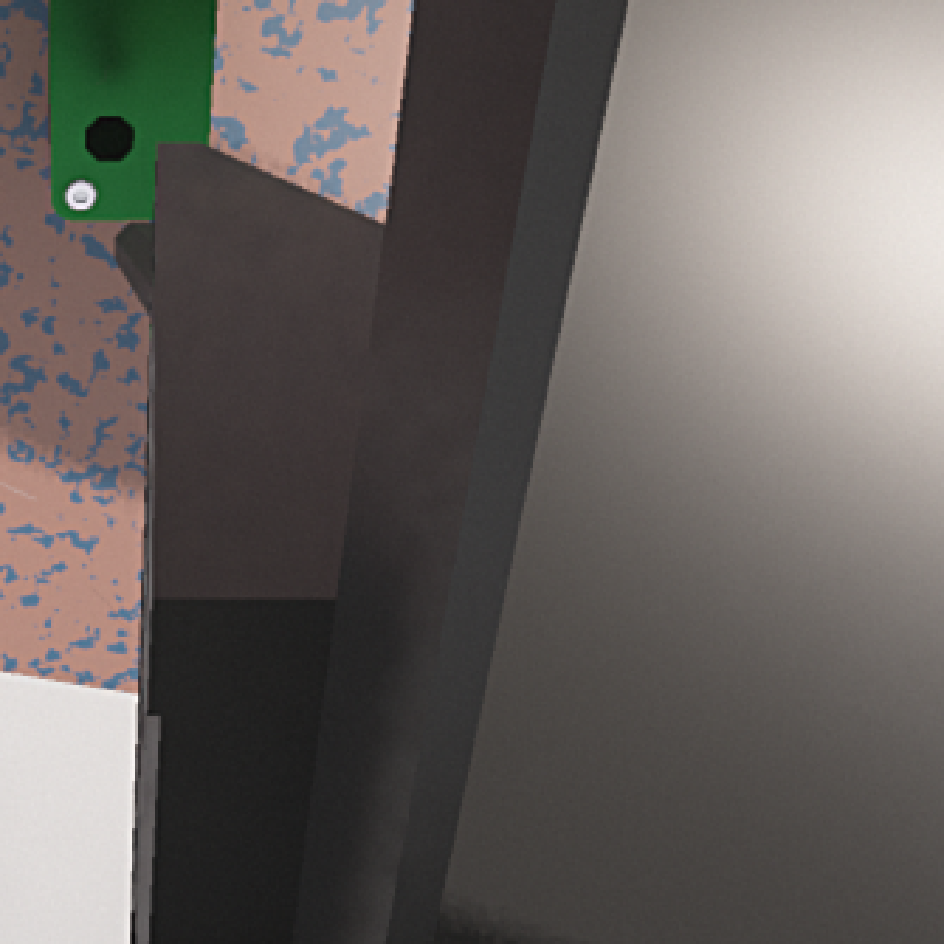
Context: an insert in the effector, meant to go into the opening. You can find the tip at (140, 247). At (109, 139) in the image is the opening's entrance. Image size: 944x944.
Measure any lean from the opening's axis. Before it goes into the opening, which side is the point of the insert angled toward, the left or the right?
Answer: It's angled toward the left.

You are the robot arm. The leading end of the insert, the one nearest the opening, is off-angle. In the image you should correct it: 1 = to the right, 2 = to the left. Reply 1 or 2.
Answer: 1

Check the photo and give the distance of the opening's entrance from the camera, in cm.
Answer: 22.1 cm

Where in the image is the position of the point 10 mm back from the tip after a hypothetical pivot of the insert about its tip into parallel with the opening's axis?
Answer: (145, 278)

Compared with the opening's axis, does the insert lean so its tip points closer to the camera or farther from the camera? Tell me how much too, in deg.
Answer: 20° farther

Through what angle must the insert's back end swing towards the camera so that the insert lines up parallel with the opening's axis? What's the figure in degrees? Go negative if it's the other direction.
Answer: -20

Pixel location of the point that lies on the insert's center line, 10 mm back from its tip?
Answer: (146, 254)

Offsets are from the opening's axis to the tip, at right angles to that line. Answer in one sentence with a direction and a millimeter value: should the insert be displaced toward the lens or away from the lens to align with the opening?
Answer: It should be displaced 2 mm toward the lens.

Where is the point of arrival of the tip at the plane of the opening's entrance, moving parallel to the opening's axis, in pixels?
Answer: (121, 145)

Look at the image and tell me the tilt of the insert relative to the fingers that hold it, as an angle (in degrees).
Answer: 20

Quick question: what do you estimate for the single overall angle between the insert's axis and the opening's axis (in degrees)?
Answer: 20
